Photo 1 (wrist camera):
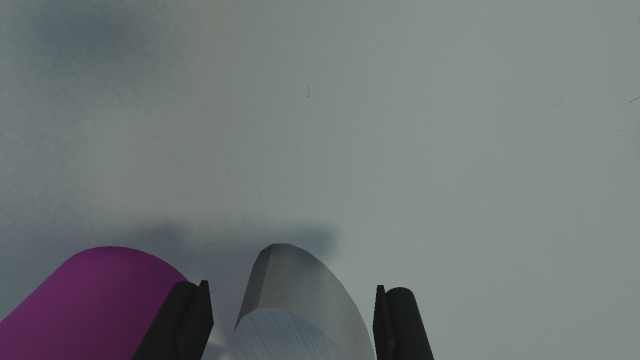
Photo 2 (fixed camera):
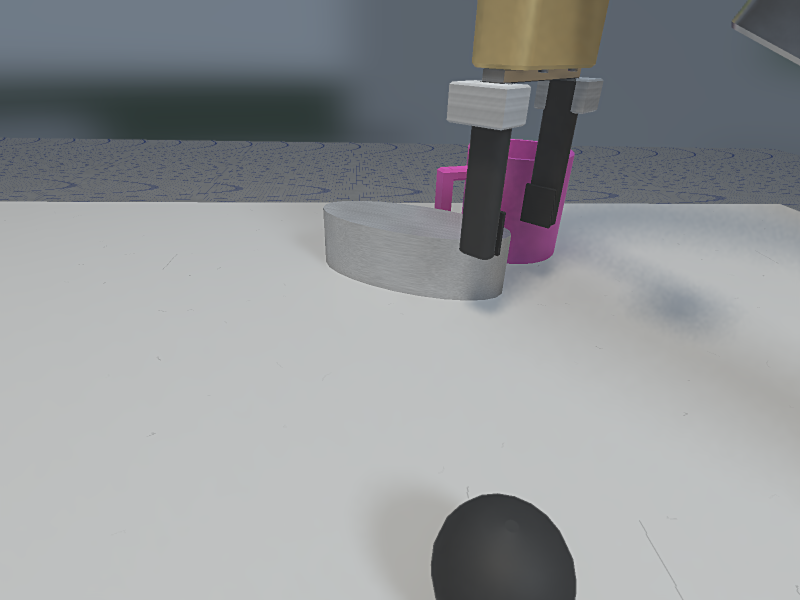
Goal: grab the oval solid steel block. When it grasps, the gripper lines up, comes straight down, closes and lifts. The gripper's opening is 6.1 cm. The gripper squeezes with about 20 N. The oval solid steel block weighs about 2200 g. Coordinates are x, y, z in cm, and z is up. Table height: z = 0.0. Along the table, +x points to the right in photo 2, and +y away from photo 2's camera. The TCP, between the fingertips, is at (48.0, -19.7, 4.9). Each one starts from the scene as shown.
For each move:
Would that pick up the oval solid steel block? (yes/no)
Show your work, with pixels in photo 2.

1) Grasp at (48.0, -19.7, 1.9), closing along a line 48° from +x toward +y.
Open fingertips: (478, 295) and (526, 265)
Their height above the table: 1.9 cm
Way in: clear.
The fingers overlap it by 2.5 cm from their tips.
They meet a corner or a slope.
That's too steep for friction to hold.
Answer: no

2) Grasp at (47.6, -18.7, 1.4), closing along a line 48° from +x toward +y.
Open fingertips: (467, 294) and (515, 265)
Their height above the table: 1.4 cm
Way in: clear.
The fingers overlap it by 3.0 cm from their tips.
They meet a corner or a slope.
That's too steep for friction to hold.
Answer: no
